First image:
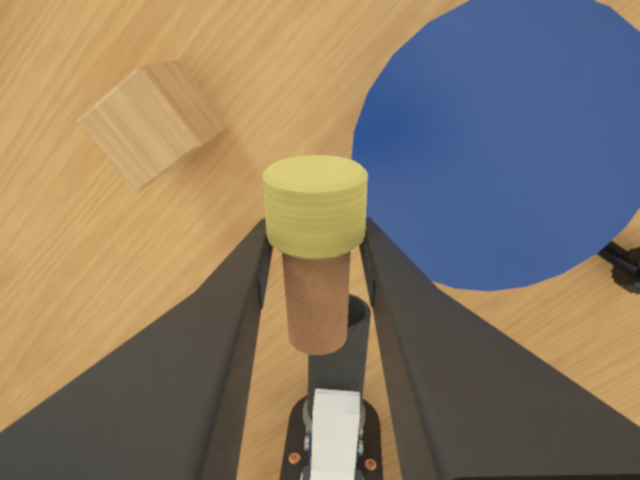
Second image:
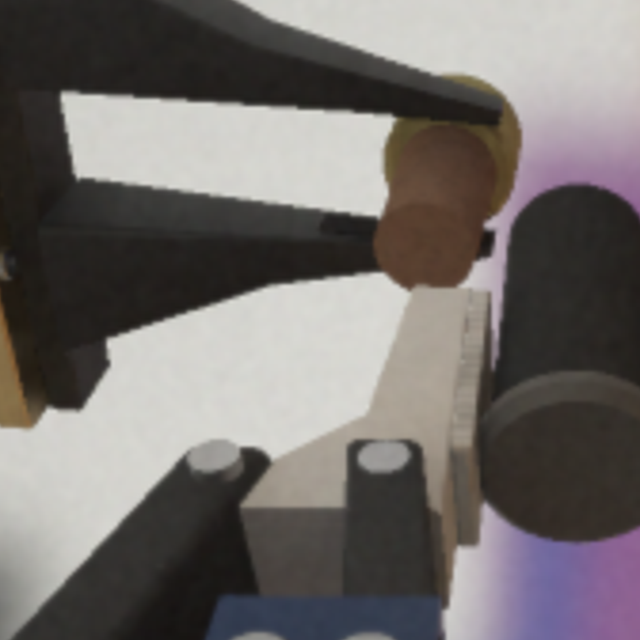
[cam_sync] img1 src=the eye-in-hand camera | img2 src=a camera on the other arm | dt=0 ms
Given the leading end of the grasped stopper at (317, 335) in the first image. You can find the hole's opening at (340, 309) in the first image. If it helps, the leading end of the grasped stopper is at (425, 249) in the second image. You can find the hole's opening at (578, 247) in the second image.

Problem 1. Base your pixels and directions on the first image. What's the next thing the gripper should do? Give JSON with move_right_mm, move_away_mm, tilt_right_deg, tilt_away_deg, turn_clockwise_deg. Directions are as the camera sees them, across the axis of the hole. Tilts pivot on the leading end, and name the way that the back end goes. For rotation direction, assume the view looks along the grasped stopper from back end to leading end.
{"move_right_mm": 5.7, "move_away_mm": 21.3, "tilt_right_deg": 2, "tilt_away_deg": -2, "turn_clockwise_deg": 0}
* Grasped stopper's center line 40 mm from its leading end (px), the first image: (315, 180)
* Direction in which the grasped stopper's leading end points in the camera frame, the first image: [0.01, 0.89, 0.46]
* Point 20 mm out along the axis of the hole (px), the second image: (578, 179)
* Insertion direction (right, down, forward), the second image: [-0.01, 0.65, -0.76]
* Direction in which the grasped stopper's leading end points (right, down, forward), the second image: [-0.04, 0.62, -0.79]
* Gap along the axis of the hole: 0.84 cm
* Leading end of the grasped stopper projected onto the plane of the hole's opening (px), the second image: (418, 280)
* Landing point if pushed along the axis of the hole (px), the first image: (316, 360)
